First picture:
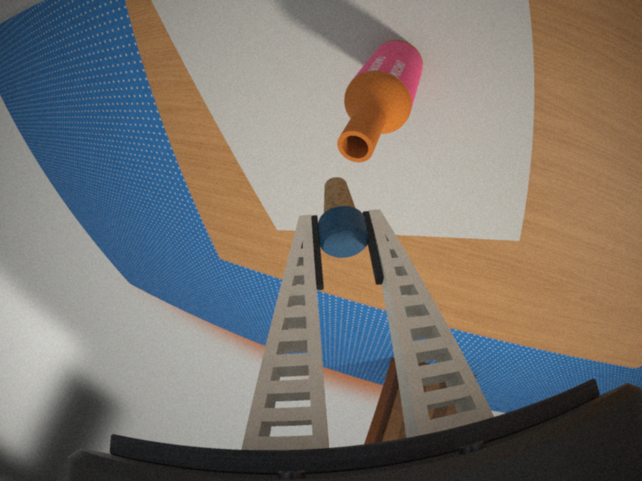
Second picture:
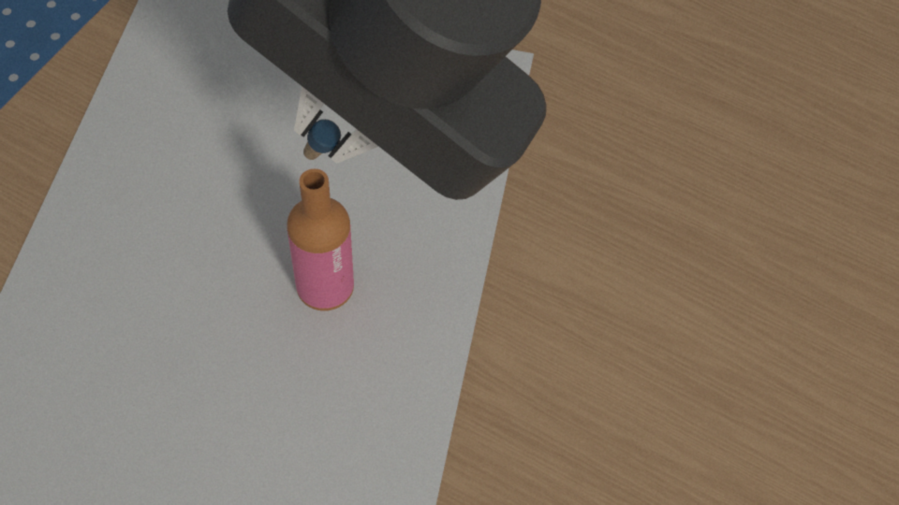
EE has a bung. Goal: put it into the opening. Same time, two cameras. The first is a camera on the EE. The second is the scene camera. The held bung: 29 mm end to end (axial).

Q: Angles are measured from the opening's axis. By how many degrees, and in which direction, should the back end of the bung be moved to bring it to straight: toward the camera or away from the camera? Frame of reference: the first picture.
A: 9°, away from the camera

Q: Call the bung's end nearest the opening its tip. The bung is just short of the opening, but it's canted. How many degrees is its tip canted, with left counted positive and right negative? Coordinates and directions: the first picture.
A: +23°
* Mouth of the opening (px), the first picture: (355, 147)
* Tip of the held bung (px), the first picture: (335, 185)
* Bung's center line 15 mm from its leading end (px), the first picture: (340, 213)
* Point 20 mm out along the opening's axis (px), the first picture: (341, 173)
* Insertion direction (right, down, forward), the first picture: [0.35, -0.74, 0.57]
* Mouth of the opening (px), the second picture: (313, 180)
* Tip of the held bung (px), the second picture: (310, 152)
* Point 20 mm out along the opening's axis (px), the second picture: (311, 160)
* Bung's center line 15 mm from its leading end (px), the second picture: (319, 142)
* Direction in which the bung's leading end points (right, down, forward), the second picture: [-0.40, 0.29, 0.87]
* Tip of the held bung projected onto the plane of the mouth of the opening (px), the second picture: (313, 180)
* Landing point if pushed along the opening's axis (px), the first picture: (355, 147)

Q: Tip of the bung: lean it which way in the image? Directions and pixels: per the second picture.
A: Right

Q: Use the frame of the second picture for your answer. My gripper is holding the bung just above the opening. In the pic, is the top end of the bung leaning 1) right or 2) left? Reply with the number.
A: 1
